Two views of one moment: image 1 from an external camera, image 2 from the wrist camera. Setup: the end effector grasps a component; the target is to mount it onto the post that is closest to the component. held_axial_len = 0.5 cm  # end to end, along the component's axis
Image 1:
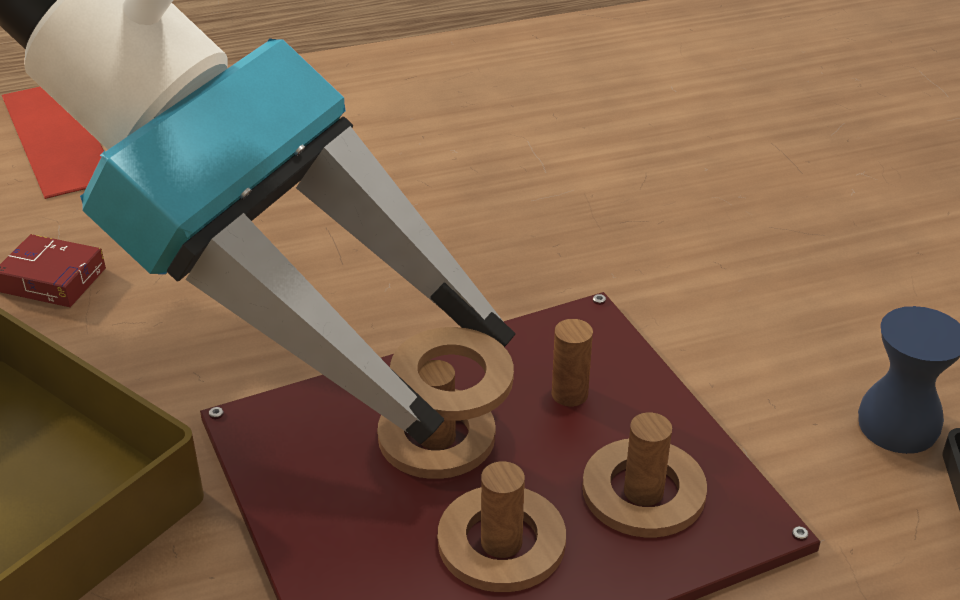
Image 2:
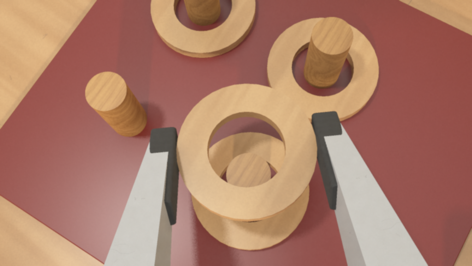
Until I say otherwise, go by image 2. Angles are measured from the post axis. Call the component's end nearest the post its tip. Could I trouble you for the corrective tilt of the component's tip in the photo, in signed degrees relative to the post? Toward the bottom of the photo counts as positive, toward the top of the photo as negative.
-2°
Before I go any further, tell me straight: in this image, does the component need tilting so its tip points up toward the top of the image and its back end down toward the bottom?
Yes
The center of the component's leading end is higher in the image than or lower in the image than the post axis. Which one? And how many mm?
7 mm higher
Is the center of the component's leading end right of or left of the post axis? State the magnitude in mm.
1 mm left
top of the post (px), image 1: (435, 372)
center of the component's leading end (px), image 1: (451, 377)
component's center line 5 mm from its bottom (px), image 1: (451, 368)
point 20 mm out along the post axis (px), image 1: (434, 333)
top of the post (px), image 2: (248, 174)
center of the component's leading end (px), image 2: (246, 152)
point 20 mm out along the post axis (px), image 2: (247, 161)
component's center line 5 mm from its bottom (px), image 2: (246, 148)
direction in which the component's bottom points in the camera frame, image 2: [0.04, 0.31, 0.95]
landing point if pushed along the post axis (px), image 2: (246, 153)
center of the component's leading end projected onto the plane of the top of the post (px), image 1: (451, 379)
